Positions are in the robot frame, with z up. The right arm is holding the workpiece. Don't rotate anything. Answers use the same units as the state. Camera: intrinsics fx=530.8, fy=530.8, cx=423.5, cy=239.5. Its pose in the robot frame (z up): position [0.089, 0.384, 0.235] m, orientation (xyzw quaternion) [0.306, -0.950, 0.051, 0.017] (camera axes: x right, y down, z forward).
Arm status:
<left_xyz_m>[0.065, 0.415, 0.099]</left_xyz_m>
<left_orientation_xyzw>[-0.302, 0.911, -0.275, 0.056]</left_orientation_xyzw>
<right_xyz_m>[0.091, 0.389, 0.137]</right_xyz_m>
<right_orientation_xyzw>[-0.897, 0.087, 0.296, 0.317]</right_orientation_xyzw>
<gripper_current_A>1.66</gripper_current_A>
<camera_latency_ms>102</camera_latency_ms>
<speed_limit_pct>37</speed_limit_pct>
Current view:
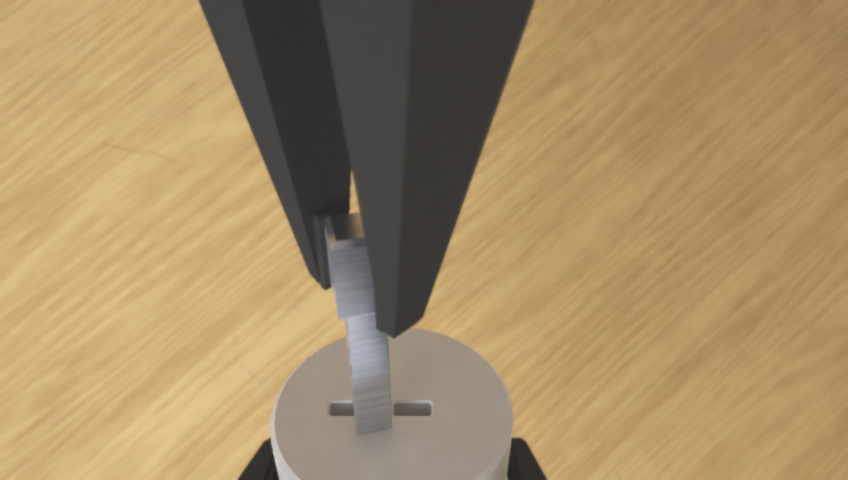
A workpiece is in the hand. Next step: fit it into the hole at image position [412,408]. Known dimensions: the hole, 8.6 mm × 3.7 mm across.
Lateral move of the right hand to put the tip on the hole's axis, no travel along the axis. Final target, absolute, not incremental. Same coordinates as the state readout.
[0.086, 0.382, 0.133]
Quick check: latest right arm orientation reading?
[-0.897, 0.087, 0.296, 0.317]
